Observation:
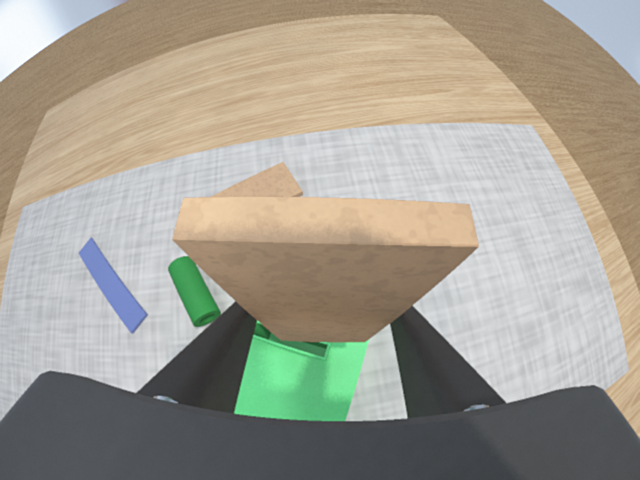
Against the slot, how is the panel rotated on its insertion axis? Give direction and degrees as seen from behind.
Anticlockwise 15.1°

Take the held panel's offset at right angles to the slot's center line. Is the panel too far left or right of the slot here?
right

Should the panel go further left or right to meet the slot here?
left

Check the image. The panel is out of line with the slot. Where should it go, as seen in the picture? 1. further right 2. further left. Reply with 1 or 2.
2

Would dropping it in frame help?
Yes

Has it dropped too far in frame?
No
